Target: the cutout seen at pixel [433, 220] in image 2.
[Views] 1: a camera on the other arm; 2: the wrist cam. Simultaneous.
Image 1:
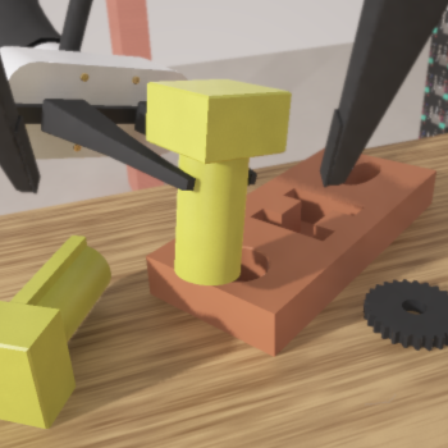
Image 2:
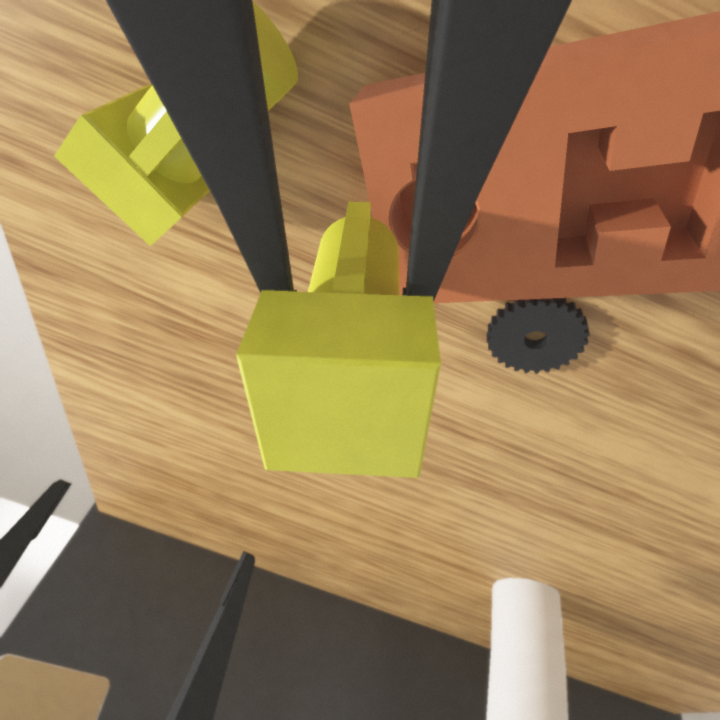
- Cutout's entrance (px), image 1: (237, 263)
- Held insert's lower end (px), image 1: (207, 270)
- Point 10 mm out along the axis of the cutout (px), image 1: (236, 247)
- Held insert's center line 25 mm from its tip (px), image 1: (210, 222)
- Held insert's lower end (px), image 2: (359, 253)
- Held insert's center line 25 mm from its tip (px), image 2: (355, 287)
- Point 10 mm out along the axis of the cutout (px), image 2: (430, 232)
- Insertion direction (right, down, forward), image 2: [0.22, -0.69, 0.69]
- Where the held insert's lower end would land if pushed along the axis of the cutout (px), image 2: (365, 237)
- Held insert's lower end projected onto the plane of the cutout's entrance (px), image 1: (208, 291)
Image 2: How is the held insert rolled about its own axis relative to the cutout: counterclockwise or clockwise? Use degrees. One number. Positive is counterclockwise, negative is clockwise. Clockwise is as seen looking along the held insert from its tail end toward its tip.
-13
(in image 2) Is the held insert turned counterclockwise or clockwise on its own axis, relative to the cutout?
Clockwise
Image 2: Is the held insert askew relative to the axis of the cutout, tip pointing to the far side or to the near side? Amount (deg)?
5° to the far side
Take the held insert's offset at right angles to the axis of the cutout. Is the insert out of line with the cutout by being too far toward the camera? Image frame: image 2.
No
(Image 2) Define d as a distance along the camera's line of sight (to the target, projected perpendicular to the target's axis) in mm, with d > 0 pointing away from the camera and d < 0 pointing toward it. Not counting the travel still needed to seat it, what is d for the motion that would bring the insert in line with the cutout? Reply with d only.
-16.7
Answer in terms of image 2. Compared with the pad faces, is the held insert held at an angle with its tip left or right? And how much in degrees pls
5° right
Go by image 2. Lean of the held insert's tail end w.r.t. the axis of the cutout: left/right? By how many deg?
9° right
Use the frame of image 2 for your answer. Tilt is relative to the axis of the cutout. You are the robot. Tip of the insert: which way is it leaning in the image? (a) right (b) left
b
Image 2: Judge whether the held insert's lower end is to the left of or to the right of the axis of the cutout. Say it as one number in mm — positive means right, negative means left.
-24.6
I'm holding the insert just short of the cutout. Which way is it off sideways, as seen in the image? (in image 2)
Left.
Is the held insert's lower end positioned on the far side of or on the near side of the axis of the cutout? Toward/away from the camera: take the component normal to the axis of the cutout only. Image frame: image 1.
Near side
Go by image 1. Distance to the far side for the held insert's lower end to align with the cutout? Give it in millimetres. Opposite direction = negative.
25.4
